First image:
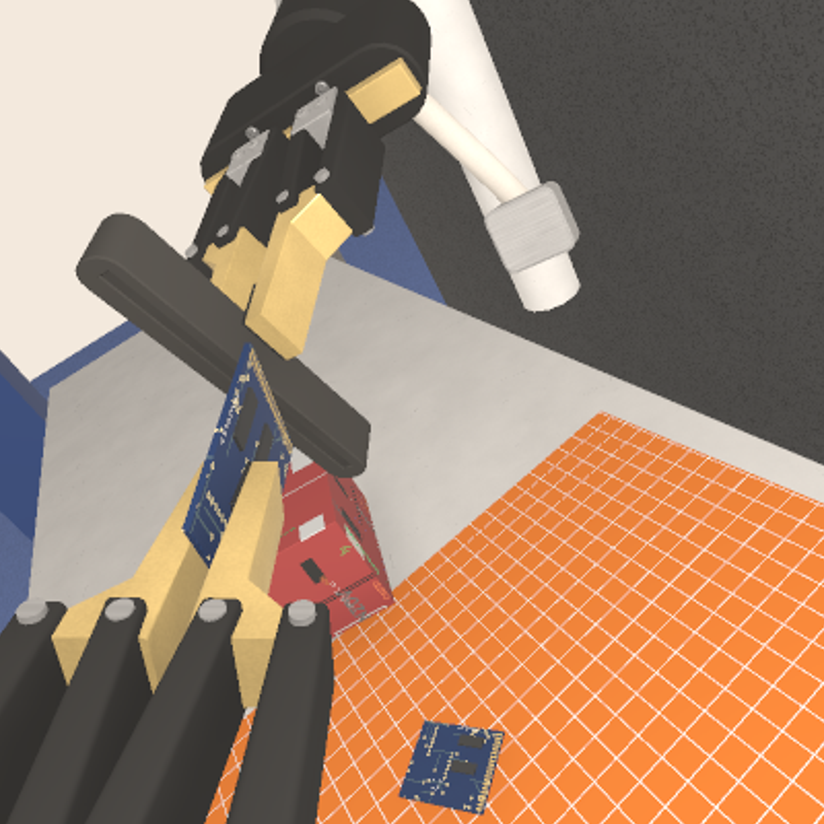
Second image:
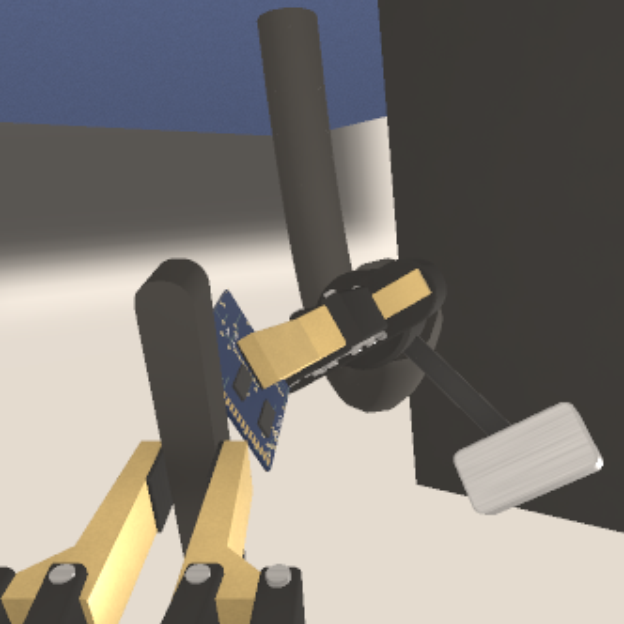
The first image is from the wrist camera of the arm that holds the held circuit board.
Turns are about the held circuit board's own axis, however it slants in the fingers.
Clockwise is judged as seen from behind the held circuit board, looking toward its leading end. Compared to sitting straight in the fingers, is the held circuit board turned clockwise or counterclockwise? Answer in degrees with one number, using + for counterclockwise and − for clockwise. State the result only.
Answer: 6

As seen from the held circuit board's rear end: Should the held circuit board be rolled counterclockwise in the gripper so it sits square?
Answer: No

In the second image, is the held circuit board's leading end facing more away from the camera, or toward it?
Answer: Toward

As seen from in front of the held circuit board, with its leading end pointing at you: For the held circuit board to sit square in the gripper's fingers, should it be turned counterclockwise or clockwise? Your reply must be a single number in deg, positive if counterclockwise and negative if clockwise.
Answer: 6
